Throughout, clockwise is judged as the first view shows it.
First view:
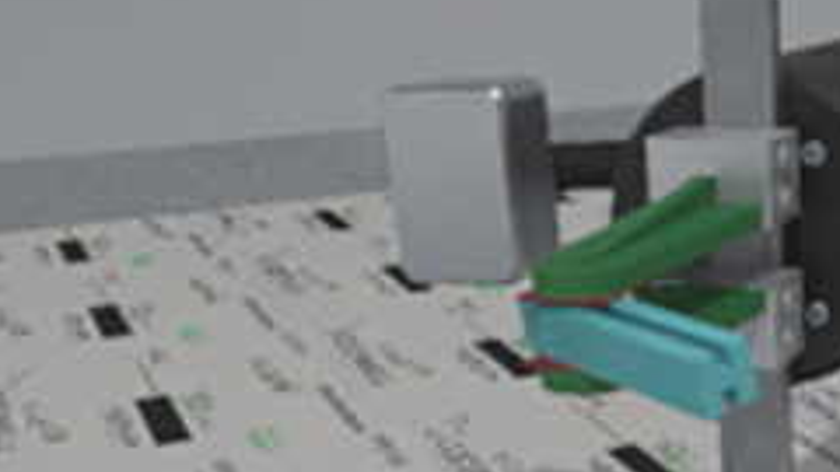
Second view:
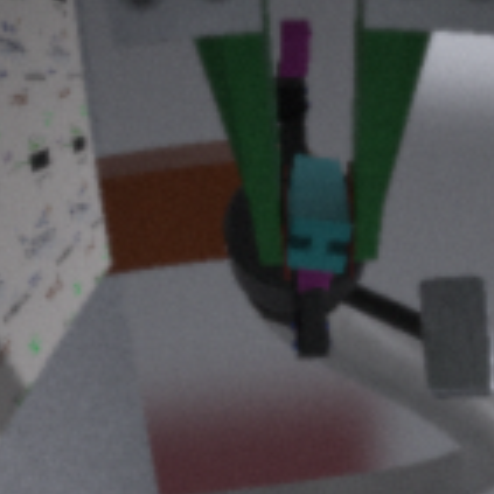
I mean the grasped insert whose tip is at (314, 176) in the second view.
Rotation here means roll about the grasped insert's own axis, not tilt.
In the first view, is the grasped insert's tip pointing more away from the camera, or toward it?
Toward
